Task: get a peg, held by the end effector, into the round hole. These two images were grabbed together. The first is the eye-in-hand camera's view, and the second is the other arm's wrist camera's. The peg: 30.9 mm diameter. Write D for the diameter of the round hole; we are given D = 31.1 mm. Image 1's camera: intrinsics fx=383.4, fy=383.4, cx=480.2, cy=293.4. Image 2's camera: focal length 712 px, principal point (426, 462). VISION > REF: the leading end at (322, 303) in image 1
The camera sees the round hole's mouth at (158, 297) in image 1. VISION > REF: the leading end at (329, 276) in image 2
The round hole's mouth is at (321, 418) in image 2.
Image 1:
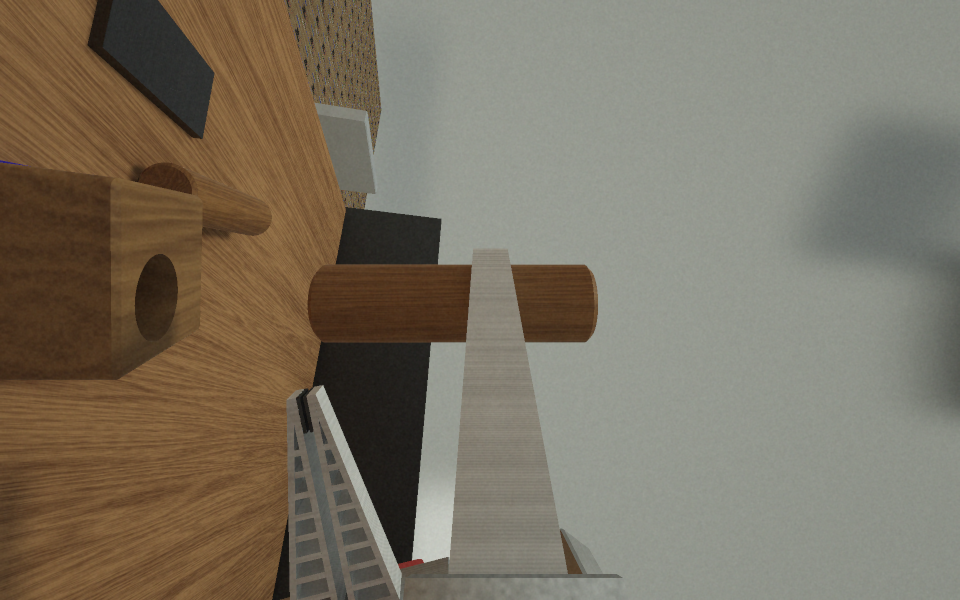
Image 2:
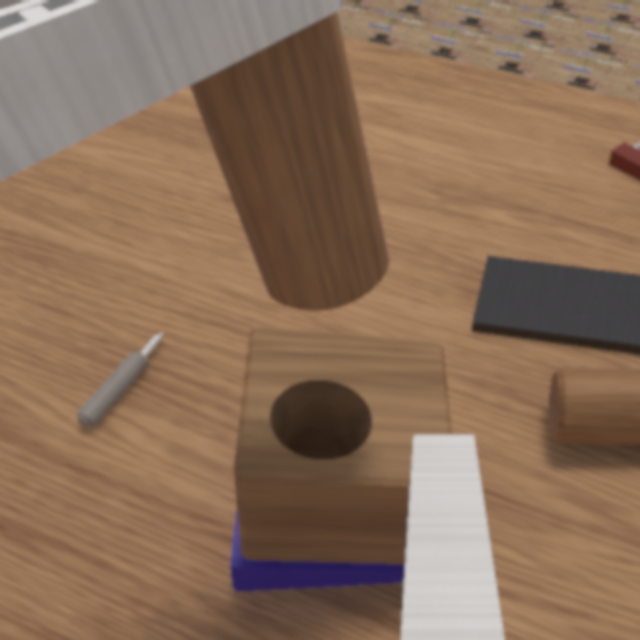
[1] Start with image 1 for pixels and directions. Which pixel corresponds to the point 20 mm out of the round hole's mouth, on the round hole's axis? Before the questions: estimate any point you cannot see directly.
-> (223, 301)
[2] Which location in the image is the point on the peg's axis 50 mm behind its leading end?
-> (449, 303)
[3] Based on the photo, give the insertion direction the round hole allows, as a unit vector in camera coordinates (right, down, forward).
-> [-0.95, -0.07, -0.32]
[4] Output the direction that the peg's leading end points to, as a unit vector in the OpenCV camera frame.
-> [-1.00, 0.00, 0.00]
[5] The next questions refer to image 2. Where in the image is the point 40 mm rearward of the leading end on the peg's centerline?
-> (280, 110)
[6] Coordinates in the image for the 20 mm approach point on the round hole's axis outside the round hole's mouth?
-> (325, 374)
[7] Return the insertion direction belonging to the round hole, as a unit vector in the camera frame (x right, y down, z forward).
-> [-0.17, 0.57, 0.80]
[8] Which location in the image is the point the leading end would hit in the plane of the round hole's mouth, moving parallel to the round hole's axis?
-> (317, 414)
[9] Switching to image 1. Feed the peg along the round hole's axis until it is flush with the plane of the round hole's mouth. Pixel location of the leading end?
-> (157, 294)
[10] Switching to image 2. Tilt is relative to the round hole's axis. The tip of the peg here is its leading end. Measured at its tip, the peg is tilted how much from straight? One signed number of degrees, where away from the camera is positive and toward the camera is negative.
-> -6°
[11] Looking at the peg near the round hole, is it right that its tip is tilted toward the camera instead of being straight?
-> Yes
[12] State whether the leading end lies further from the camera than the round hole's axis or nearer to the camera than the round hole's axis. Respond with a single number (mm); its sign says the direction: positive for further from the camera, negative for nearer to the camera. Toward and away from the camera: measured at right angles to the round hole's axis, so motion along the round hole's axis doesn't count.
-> 1
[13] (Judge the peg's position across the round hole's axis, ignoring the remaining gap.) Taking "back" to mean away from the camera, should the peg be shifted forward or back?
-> forward
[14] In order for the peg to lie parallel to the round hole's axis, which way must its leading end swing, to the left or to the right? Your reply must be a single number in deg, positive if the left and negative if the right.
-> 18
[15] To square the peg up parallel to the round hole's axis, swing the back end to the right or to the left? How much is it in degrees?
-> right, 18 deg
